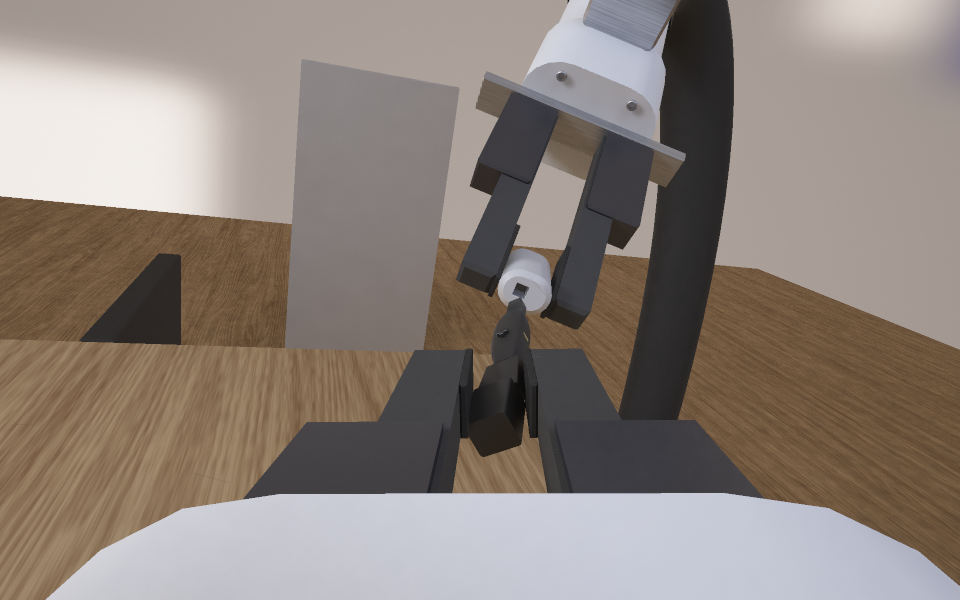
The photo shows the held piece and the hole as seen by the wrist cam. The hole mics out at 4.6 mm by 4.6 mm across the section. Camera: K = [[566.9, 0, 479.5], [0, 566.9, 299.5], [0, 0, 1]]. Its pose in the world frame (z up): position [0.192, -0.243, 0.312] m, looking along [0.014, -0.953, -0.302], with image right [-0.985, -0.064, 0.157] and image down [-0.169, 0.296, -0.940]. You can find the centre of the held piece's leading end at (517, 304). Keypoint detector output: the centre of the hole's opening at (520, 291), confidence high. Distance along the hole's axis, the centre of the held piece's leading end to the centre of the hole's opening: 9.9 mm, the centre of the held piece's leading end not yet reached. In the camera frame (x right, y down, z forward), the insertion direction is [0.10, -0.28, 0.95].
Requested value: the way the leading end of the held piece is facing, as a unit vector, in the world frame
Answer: [-0.06, -0.99, 0.12]

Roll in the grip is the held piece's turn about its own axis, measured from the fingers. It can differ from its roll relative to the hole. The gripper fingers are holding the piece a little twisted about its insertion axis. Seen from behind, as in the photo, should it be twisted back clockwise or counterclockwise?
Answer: Clockwise

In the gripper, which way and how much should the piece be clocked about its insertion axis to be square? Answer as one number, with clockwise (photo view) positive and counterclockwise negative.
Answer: 26°

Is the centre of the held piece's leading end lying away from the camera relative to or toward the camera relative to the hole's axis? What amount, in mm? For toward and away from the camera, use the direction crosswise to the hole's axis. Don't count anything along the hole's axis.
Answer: away, 2.0 mm

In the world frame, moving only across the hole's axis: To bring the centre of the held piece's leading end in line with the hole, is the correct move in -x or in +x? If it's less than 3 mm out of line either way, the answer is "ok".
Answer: ok

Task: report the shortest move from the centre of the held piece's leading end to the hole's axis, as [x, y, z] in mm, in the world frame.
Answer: [-0.3, 0.0, 2.0]

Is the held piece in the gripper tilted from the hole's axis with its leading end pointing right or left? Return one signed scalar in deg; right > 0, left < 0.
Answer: 1

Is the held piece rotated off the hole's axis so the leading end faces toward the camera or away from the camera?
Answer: toward

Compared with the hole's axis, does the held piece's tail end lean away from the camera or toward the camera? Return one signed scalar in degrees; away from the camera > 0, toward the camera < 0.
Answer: 8
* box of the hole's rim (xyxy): [511, 282, 529, 299]
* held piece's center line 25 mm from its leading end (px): (511, 339)
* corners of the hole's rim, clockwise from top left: (517, 282), (529, 287), (524, 299), (511, 294)
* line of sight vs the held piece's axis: 25°
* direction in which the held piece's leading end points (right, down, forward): [0.14, -0.40, 0.91]
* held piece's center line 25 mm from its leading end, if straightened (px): (514, 329)
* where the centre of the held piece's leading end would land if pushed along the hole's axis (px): (518, 296)
